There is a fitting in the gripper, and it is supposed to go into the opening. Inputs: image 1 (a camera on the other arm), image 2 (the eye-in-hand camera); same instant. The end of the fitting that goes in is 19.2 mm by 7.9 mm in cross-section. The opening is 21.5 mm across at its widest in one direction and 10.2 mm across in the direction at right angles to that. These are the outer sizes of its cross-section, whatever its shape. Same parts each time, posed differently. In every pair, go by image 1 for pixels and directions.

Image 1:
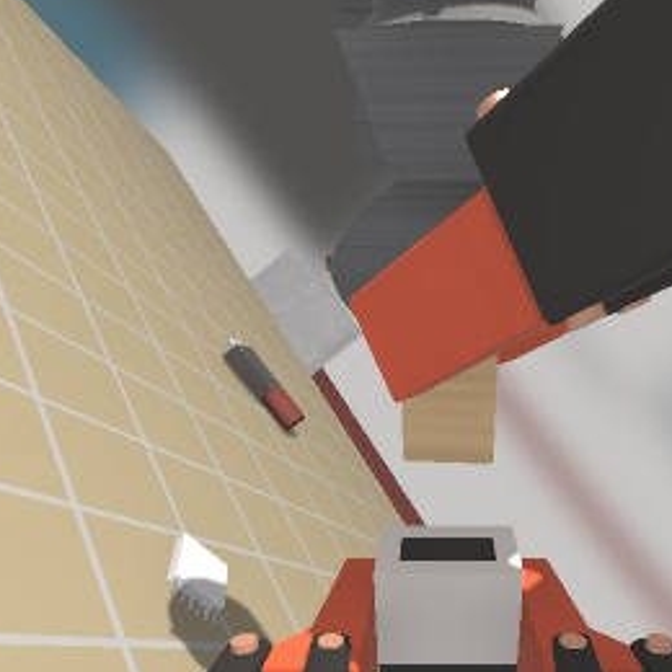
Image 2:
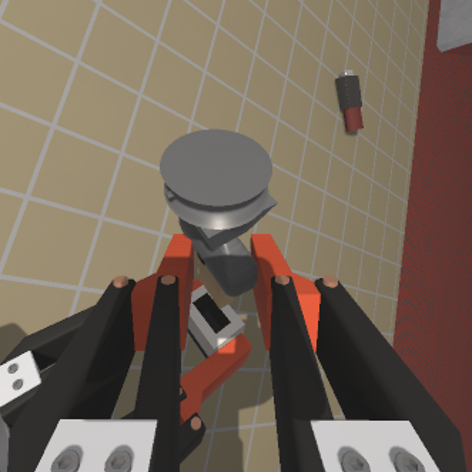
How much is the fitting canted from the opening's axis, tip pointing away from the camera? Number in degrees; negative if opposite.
0
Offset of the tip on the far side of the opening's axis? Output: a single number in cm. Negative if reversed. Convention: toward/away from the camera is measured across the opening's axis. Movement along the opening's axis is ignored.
0.30
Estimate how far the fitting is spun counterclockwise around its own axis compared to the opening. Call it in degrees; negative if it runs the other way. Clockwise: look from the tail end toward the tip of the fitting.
-6
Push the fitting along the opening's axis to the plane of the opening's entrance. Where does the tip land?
[448, 541]

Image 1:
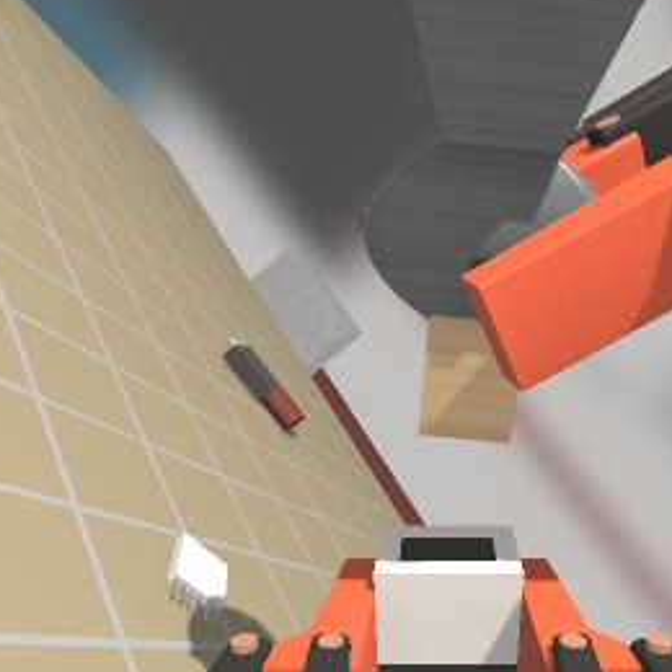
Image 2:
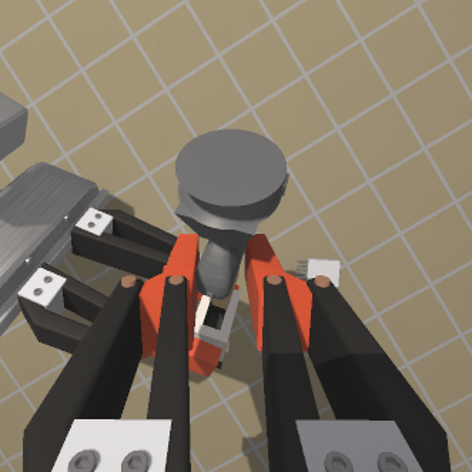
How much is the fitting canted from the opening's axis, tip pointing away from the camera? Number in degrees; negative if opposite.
3
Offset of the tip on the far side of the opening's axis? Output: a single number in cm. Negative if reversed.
0.32
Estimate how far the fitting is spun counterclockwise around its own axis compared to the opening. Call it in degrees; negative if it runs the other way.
-3
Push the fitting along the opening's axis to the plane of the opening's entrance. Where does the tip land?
[461, 541]

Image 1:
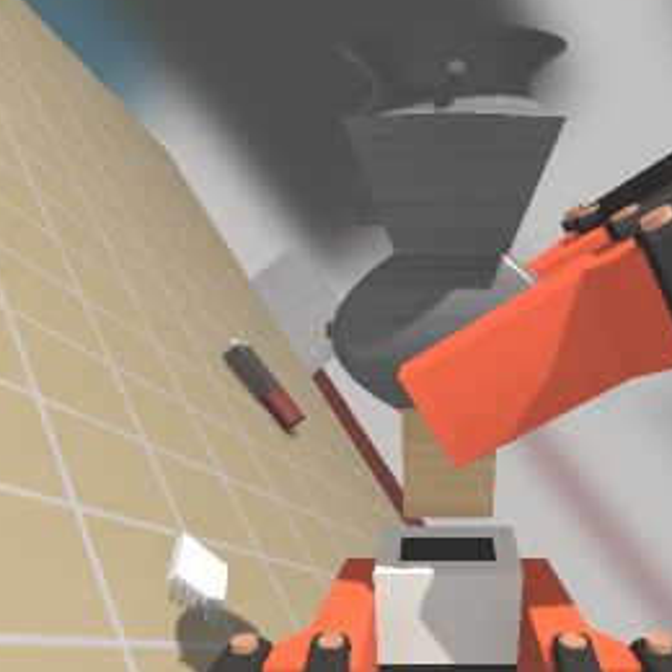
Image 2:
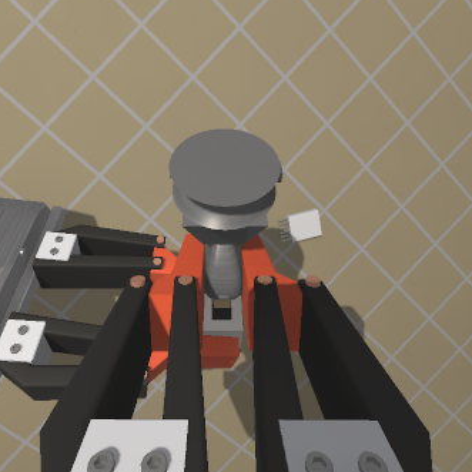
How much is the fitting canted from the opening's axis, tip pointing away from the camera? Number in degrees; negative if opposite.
0
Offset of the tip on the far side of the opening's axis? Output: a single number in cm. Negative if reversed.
0.00
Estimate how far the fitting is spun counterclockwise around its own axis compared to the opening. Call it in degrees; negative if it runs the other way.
0
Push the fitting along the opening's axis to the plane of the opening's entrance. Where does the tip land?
[447, 548]

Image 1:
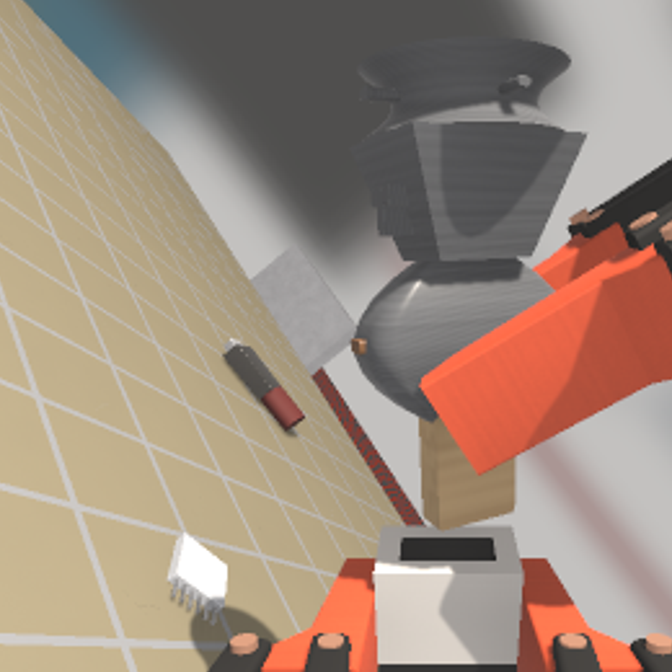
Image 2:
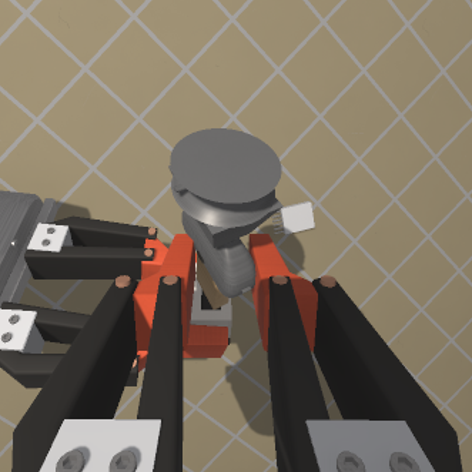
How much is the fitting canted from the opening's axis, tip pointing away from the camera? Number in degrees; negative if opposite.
-4
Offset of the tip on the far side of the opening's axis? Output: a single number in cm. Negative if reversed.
0.05
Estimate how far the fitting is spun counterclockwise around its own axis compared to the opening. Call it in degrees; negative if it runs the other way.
28
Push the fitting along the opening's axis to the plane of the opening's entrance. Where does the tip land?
[468, 547]
